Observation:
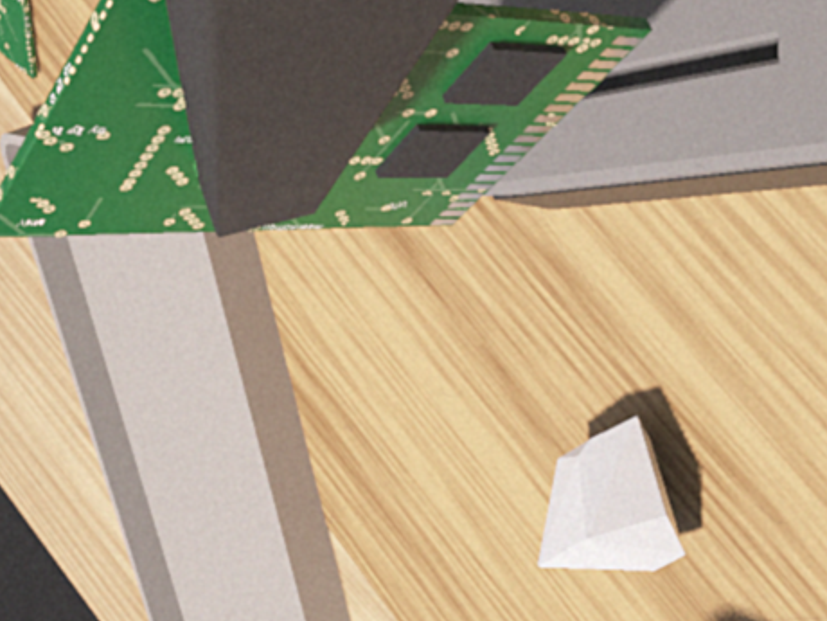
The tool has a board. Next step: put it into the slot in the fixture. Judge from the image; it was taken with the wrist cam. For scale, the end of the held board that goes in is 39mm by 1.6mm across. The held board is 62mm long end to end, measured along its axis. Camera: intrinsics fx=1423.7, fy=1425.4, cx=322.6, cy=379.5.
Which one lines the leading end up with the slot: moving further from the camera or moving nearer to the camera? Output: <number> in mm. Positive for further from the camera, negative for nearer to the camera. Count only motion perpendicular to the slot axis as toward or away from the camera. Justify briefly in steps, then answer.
Leading end at (542, 131), slot at (639, 74)
Gap along the axis ≈ 10.9 mm
Pushed straight in, it lands at (612, 130)
Its miss has a component of 24.7 px further from the camera
Scale that way ≈ 6.0 px/mm
Offset = 24.7 / 6.0 = 4.1 mm
So: -4.1

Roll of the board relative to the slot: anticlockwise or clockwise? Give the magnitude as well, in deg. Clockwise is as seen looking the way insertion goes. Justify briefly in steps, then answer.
Across its leading end, its midline runs from (539, 125) to (544, 136)
Matched to the slot, that would run from (542, 124) to (542, 138)
So it's rolled about 29° anticlockwise
So: 29° anticlockwise

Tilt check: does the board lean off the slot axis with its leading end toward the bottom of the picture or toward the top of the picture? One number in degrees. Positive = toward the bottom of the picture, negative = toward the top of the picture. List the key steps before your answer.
Leading end at (542, 131)
50 mm back along its center line: (155, 122)
If it were straight, that would be at (147, 137)
The difference has a component of 14.6 px toward the top of the picture
At about 10.52 px/mm, that's 14.6 / 10.52 = 1.4 mm
Its tail end leans asin(1.4 / 50) = 2° that way, so its leading end points toward the bottom of the picture
So: 2

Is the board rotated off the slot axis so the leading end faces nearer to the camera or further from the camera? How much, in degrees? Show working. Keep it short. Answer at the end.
Leading end at (542, 131)
50 mm back along its center line: (155, 122)
If it were straight, that would be at (147, 137)
The difference has a component of 7.7 px nearer to the camera
At about 4.46 px/mm, that's 7.7 / 4.46 = 1.7 mm
Its tail end leans asin(1.7 / 50) = 2° that way, so its leading end points further from the camera
So: 2° further

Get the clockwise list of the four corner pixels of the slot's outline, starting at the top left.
(528, 87), (774, 37), (775, 58), (529, 105)

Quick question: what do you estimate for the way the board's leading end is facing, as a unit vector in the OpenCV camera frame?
[0.83, -0.08, 0.55]

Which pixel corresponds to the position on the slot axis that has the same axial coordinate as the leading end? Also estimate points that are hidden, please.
(568, 73)
